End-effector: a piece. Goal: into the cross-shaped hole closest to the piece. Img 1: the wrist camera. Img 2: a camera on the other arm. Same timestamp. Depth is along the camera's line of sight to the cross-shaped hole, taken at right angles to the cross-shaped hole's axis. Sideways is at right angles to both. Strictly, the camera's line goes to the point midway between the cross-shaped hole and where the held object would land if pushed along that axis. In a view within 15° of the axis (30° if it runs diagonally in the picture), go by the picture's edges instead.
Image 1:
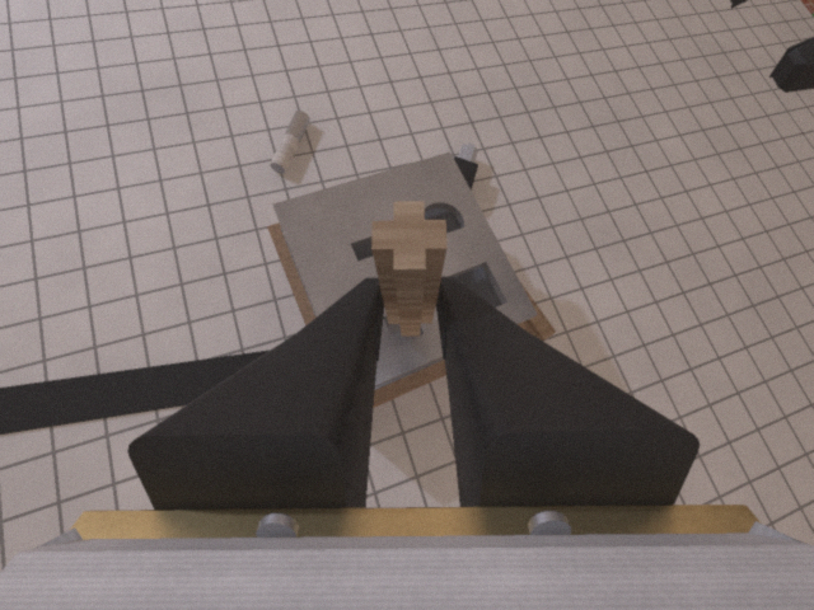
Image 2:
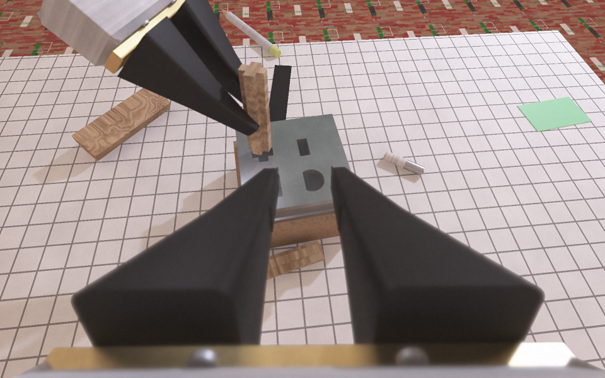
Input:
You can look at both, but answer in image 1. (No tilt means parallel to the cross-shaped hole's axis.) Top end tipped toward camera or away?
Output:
toward

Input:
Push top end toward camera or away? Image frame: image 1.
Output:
away

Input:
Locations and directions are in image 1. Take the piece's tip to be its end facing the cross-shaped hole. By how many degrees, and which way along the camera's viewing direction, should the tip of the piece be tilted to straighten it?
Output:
4.5° toward the camera

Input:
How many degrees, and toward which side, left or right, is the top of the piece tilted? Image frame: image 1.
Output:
7.3 degrees, left

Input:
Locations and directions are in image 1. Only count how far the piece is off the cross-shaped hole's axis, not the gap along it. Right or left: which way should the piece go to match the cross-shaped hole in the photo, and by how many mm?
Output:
Left, 1 mm

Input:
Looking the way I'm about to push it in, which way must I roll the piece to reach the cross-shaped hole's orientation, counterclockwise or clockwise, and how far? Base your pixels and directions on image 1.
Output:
Counterclockwise, 23.6°.
